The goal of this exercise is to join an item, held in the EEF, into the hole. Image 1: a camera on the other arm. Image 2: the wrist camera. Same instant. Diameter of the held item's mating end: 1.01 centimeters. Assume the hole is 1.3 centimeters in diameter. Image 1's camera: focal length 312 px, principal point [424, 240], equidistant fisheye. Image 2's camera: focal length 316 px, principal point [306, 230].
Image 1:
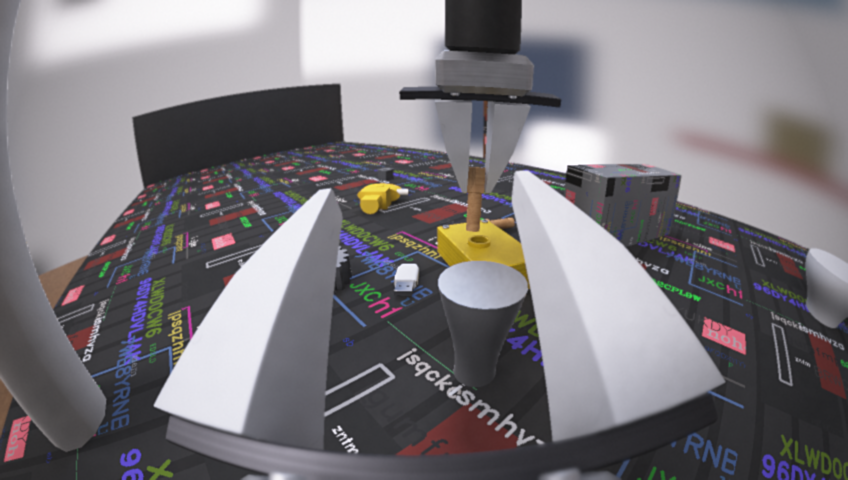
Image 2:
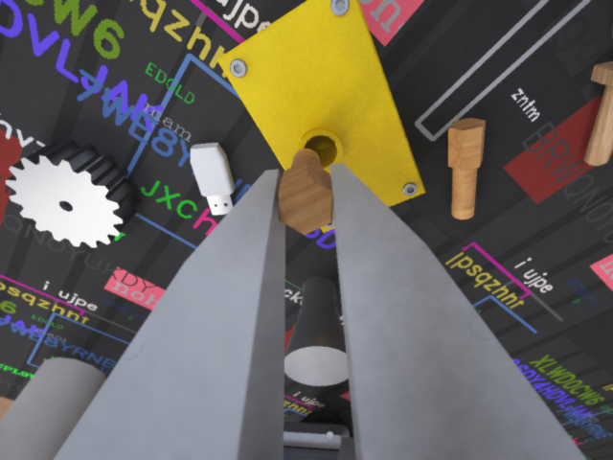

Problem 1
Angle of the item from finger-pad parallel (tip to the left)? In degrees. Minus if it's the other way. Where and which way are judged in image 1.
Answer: 2

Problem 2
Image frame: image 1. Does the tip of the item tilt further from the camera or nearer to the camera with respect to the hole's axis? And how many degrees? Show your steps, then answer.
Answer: If it were straight, the item would be seen about 68° from end-on
It's seen about 80° from end-on
Its rear end leans 80 - 68 = 12° further from the camera, so its tip points nearer to the camera
So: 12 deg nearer

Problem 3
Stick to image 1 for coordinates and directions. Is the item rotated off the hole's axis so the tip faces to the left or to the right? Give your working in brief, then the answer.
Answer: Tip at [472, 230]
30 mm back along its center line: [475, 189]
If it were straight, that would be at [473, 190]
The difference has a component of 1.4 px to the right
At about 1.41 px/mm, that's 1.4 / 1.41 = 1.0 mm
Its rear end leans asin(1.0 / 30) = 2° that way, so its tip points to the left
So: left

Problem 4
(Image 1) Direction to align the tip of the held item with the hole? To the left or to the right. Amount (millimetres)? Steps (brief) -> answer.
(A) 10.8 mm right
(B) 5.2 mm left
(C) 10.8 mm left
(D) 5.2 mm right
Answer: Tip at [472, 230], hole at [479, 239]
Gap along the axis ≈ 7.2 mm
Pushed straight in, it lands at [472, 239]
Its miss has a component of 7.0 px to the left
Scale that way ≈ 1.34 px/mm
Offset = 7.0 / 1.34 = 5.2 mm
So: D

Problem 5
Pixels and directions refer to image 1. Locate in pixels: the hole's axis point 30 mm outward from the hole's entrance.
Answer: [480, 200]

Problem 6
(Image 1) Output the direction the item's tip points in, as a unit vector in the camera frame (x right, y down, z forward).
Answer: [-0.04, 0.98, 0.22]

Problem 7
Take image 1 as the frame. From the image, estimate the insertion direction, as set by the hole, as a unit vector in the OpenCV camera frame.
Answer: [0.03, 0.91, 0.41]

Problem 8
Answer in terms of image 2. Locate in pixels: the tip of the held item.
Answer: [306, 162]

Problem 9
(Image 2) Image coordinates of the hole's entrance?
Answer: [320, 152]

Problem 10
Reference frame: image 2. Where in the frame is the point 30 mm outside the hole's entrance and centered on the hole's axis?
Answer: [320, 192]

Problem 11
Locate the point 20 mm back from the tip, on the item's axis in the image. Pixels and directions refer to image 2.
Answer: [306, 177]

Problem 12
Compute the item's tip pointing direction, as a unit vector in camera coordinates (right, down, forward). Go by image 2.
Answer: [0.00, -0.42, 0.91]

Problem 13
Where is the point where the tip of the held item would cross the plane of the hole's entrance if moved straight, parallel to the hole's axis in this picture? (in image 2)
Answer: [306, 154]

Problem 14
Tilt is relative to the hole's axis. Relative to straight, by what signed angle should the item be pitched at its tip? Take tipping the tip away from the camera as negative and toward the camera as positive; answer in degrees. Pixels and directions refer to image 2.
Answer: +12°

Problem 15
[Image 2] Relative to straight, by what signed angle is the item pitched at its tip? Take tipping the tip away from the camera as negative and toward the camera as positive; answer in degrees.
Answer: -12°
